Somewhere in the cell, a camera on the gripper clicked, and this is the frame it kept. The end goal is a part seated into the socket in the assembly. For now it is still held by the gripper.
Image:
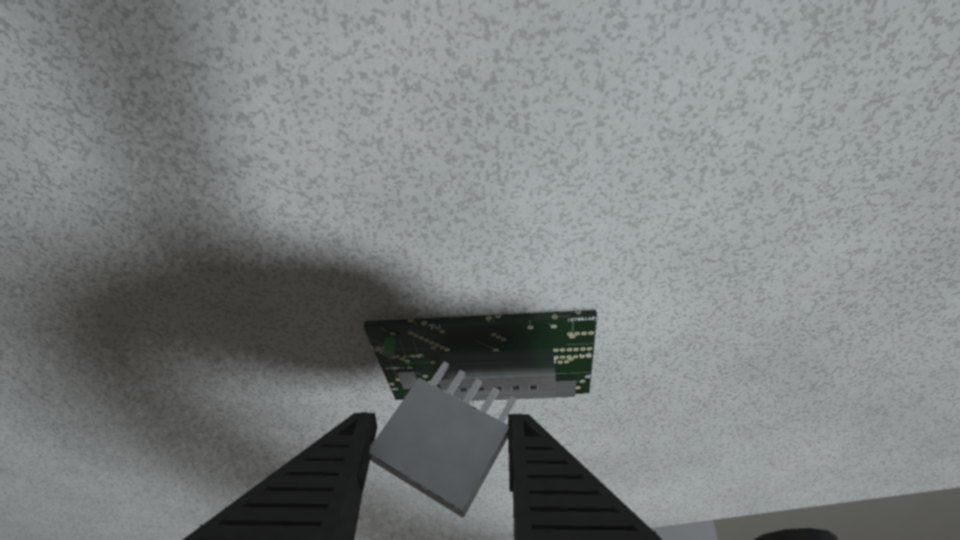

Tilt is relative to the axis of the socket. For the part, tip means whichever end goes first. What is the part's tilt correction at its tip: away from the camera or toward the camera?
The tip needs 4° away from the camera.
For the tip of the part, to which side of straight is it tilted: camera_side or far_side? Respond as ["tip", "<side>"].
["tip", "camera_side"]
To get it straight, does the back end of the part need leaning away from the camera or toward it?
Toward the camera
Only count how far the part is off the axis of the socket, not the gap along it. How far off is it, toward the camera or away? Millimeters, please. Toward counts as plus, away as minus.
+14 mm
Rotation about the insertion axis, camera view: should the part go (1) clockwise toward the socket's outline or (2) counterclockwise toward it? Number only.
2
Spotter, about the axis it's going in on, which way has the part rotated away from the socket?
Clockwise
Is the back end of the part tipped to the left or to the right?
left
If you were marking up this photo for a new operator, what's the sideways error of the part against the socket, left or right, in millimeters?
Left, 5 mm
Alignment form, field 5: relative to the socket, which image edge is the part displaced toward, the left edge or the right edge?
Left edge
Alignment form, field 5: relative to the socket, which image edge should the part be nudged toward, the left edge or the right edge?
Right edge
